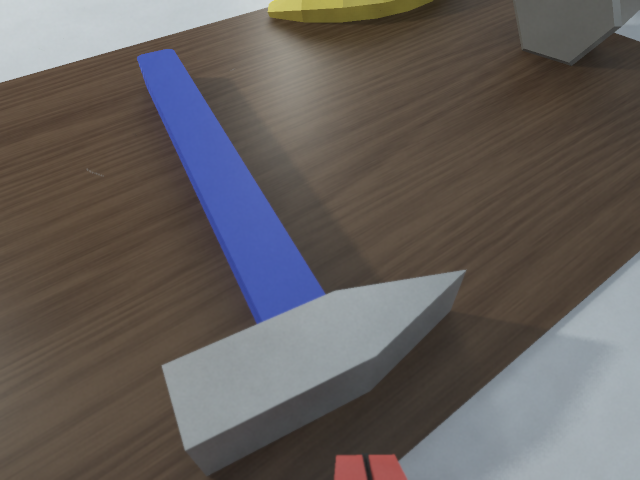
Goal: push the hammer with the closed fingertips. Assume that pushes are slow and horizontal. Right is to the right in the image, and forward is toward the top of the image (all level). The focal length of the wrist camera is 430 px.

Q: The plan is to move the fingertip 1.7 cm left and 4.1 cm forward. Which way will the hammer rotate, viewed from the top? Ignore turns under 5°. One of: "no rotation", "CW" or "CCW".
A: no rotation
